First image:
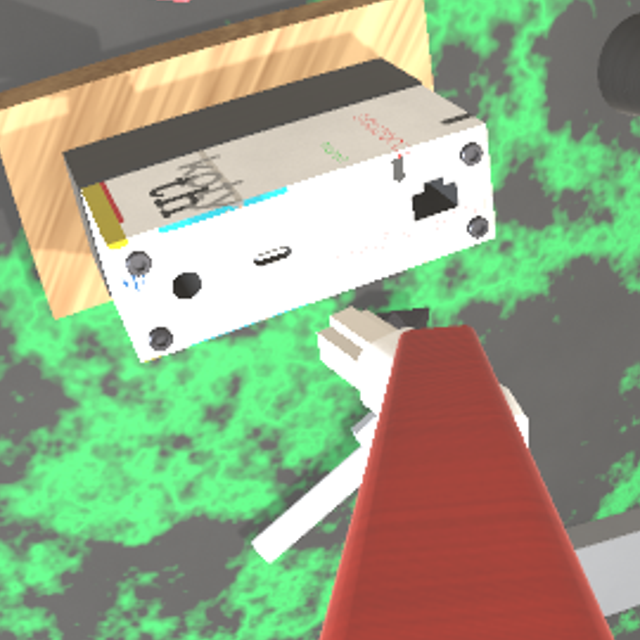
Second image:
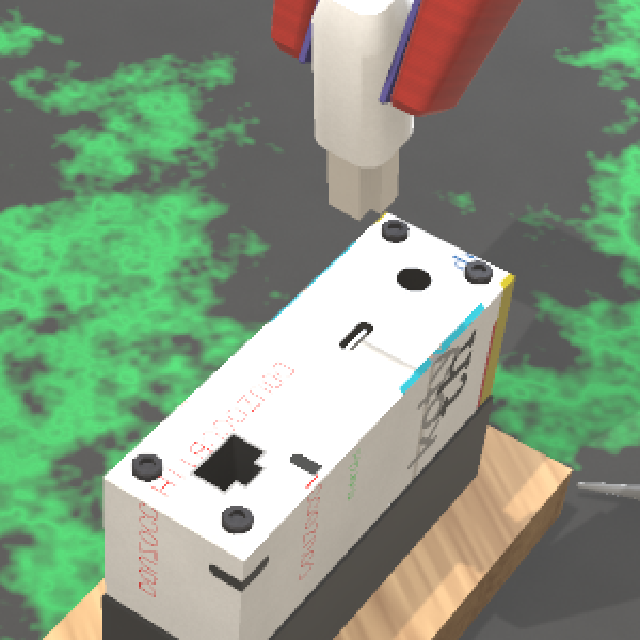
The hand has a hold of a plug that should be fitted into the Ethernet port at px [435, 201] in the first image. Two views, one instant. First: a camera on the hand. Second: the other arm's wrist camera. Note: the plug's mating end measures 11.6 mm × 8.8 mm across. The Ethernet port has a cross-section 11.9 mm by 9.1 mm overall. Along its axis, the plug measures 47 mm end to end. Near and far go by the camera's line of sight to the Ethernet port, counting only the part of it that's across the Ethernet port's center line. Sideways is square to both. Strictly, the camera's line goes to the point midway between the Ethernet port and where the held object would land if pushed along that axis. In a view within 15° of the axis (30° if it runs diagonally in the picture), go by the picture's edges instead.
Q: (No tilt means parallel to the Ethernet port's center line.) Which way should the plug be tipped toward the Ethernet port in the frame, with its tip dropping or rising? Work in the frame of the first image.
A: rising

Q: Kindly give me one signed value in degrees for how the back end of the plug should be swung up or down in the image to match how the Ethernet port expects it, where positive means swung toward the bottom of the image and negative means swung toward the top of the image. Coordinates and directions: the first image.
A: +10°

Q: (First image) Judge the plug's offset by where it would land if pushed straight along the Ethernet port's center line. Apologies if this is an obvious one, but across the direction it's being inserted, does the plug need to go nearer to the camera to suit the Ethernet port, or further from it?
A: further

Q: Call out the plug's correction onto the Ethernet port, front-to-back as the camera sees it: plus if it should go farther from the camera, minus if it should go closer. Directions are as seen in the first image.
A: +19.4 mm

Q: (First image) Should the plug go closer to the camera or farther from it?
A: Farther

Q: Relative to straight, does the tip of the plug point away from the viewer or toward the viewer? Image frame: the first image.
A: toward

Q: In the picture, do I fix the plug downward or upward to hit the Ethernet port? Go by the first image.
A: Fix it upward in the picture.

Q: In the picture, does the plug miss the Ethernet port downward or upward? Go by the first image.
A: It misses downward in the picture.
